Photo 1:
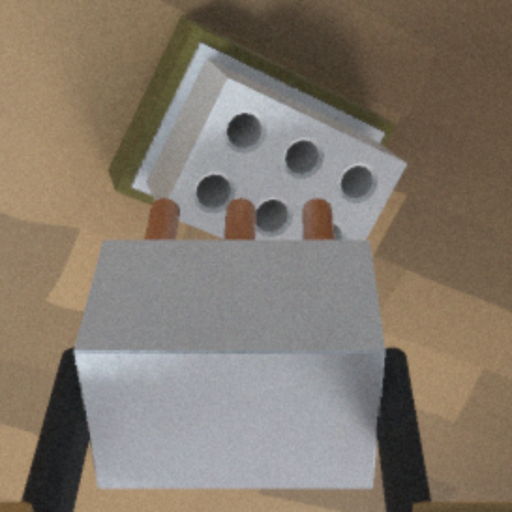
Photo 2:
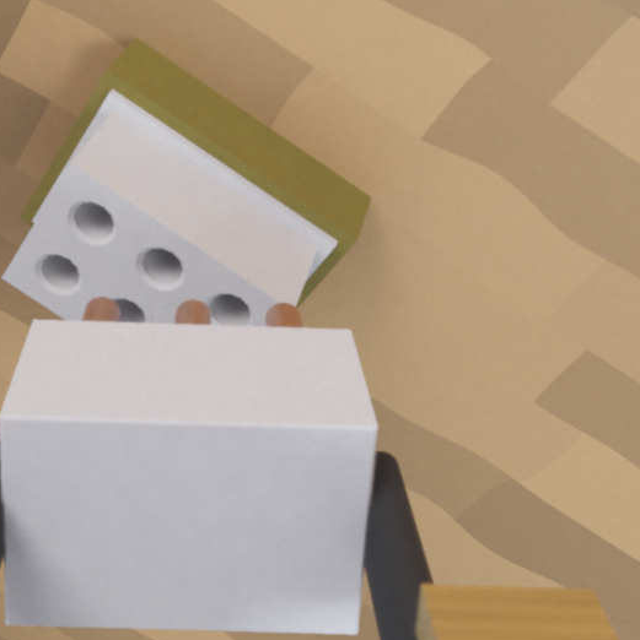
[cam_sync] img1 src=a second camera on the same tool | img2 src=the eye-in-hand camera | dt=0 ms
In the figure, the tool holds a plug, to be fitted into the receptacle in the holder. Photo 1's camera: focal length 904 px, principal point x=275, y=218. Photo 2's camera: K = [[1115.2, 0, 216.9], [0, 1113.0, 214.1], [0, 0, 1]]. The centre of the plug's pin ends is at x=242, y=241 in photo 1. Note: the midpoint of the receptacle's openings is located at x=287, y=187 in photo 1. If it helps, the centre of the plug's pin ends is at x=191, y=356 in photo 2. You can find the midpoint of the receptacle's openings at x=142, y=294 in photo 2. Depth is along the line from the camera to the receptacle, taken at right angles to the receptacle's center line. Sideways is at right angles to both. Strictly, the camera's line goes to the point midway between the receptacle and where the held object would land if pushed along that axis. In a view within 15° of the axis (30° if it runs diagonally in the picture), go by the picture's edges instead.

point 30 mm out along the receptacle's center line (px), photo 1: x=345, y=252
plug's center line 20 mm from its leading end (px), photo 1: x=237, y=323
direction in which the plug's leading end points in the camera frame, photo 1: [0.00, -0.57, 0.82]
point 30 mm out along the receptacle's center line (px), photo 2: x=63, y=428
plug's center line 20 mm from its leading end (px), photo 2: x=188, y=433
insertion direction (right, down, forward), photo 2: [0.28, -0.51, 0.81]
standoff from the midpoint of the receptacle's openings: 14.7 mm
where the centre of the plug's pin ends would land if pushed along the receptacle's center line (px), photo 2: x=221, y=294
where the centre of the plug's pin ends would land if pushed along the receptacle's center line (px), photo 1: x=221, y=210
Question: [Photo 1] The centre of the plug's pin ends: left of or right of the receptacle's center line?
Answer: left
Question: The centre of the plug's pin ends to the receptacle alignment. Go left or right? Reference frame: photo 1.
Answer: right
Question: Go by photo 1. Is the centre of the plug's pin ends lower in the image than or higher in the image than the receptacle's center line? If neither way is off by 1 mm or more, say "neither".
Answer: lower
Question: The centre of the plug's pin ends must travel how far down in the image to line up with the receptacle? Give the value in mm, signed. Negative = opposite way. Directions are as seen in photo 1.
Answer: -3.0
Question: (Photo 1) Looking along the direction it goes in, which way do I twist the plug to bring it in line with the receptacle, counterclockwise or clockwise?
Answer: Twist it 30° clockwise.
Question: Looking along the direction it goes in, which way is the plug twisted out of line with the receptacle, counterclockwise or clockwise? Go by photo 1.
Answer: It's twisted 30° counterclockwise out of line.
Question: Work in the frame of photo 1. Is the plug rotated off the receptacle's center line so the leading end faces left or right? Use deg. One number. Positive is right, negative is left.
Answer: 16
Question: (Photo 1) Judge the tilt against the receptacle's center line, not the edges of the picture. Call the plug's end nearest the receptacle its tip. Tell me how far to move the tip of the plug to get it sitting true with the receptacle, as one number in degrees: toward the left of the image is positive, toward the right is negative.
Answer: 16°
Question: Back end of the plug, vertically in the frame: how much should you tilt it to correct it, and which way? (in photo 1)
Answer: 13°, up
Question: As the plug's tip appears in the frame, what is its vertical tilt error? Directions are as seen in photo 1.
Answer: Tip tilted up
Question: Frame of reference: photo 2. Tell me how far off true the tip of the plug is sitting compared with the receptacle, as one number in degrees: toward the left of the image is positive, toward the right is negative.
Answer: 10°
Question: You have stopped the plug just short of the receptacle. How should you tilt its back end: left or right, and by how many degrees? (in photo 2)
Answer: Left, 10°
